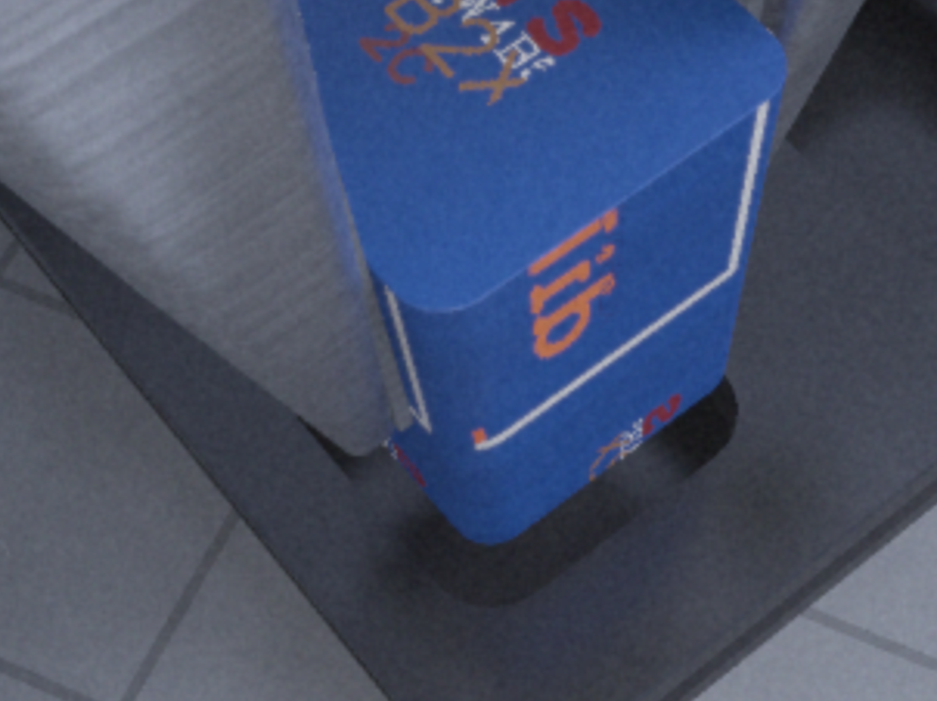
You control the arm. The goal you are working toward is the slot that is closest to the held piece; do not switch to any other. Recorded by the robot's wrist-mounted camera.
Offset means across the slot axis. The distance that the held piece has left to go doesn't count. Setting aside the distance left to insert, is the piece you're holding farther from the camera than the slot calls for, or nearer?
Nearer
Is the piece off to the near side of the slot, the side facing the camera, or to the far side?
near
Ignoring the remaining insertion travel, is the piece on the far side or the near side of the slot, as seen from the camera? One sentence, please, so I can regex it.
It is on the near side.
